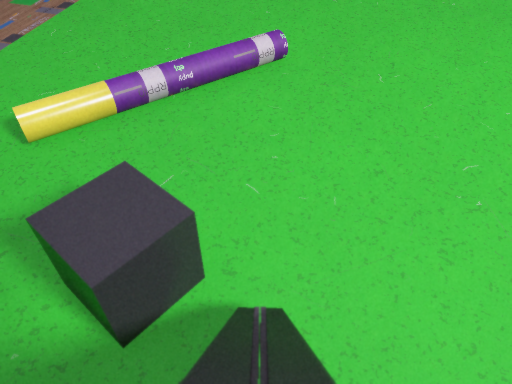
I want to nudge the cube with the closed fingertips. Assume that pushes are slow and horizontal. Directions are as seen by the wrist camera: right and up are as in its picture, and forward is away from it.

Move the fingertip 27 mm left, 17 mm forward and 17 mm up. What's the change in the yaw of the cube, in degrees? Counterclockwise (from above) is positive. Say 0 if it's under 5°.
28

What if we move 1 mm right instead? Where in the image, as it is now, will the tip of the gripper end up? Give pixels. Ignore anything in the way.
(264, 319)
